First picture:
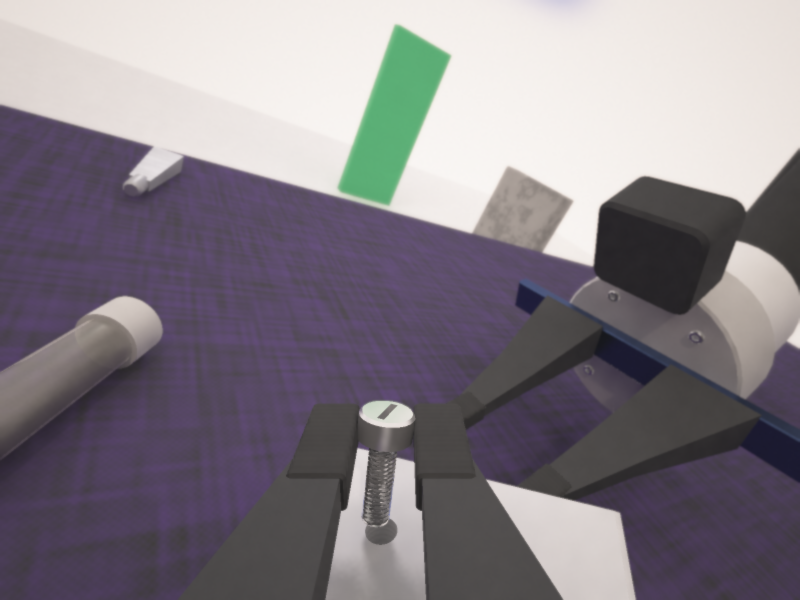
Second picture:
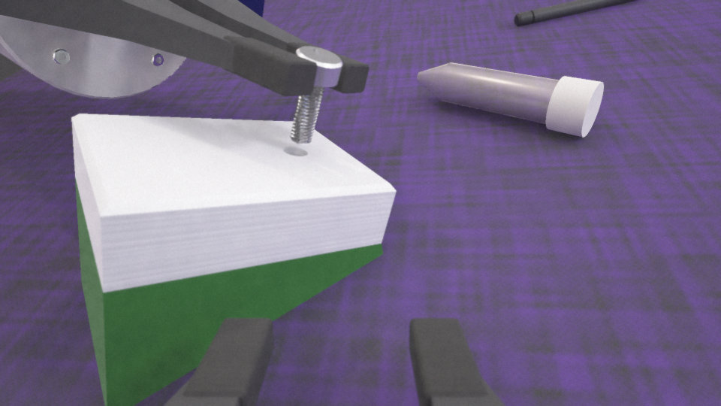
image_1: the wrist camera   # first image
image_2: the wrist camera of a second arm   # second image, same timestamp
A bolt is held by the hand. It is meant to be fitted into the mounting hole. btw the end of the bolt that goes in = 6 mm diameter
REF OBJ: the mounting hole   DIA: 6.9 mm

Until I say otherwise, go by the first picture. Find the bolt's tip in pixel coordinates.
(375, 518)
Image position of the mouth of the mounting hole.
(381, 530)
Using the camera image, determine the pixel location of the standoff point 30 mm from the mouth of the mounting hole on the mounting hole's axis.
(378, 406)
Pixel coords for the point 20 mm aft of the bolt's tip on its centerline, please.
(385, 428)
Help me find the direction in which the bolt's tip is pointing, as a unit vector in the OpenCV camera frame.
[-0.12, 0.98, 0.14]
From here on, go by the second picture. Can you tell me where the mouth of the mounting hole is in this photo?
(295, 151)
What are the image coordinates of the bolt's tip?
(300, 139)
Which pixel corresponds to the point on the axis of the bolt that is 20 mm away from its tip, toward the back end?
(316, 69)
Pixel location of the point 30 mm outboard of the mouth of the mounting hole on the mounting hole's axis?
(314, 36)
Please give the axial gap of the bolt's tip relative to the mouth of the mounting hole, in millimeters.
3.3 mm
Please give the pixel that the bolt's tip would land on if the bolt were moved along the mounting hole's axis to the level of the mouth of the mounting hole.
(298, 150)
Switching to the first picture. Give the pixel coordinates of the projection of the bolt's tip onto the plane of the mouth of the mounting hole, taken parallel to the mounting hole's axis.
(375, 530)
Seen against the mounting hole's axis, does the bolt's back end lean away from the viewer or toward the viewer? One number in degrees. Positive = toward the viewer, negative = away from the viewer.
-9
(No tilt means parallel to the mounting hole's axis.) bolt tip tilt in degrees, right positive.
-7
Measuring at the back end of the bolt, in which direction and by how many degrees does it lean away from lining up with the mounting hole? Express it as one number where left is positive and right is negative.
-7°
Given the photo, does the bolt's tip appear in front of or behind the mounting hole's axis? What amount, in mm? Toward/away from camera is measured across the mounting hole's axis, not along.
Behind, 0.1 mm
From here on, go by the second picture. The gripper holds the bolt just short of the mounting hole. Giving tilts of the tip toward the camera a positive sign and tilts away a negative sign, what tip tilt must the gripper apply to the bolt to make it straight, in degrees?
+11°
